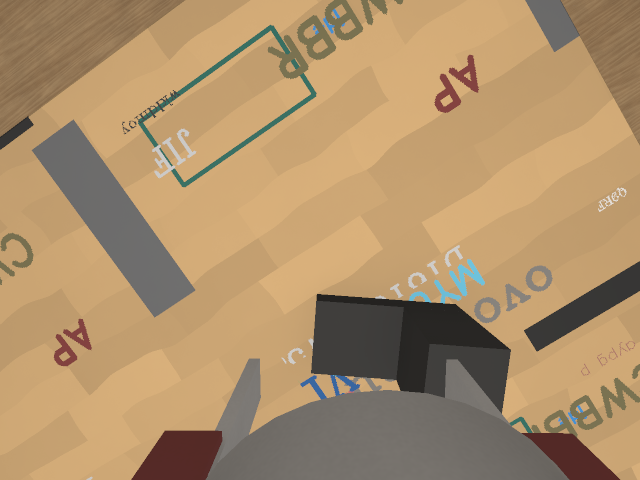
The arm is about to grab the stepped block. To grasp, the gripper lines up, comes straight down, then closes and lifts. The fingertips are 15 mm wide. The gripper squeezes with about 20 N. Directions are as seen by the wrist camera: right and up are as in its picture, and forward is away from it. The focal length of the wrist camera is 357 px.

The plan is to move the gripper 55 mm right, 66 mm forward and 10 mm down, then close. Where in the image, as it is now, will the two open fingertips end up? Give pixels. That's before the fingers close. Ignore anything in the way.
(377, 349) and (501, 350)

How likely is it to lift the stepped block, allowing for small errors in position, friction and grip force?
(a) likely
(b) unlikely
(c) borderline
a

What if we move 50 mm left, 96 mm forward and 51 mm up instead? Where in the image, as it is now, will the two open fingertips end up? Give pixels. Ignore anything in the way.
(208, 241) and (315, 240)

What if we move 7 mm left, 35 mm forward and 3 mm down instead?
(257, 354) and (403, 355)

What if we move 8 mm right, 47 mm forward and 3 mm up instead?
(292, 336) and (428, 336)

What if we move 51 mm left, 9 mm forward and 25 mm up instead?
(137, 306) and (308, 307)
